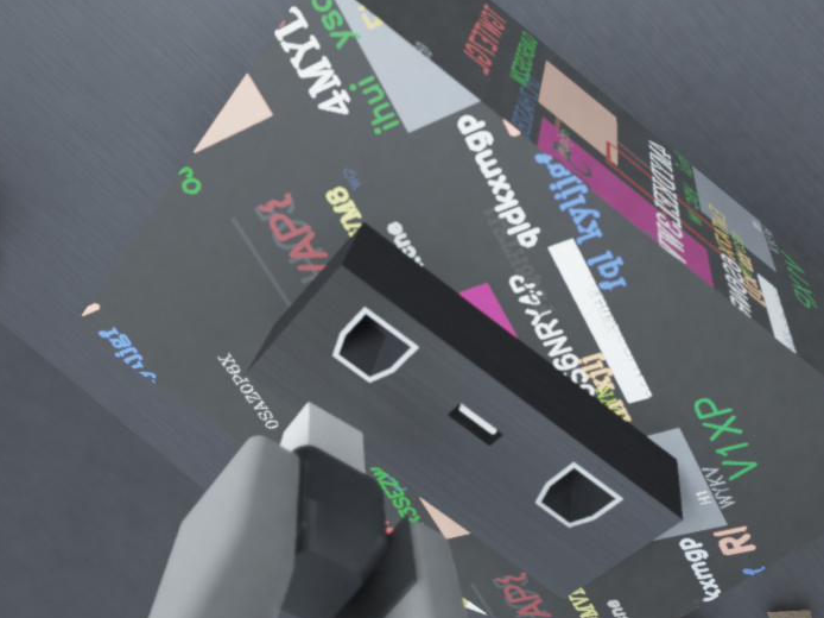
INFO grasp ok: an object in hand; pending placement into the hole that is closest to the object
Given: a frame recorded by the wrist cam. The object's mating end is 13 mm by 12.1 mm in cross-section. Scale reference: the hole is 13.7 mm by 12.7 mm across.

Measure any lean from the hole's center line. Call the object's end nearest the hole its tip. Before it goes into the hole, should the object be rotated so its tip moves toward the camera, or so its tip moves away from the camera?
It should be rotated so its tip moves toward the camera.

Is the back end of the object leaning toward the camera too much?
Yes

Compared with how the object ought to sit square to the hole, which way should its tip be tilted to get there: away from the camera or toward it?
Toward it

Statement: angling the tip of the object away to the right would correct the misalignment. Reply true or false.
true

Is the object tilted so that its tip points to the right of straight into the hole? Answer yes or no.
no

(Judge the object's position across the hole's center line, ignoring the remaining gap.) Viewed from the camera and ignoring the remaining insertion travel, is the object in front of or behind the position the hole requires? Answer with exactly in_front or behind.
in_front

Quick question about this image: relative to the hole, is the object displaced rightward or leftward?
It's displaced leftward.
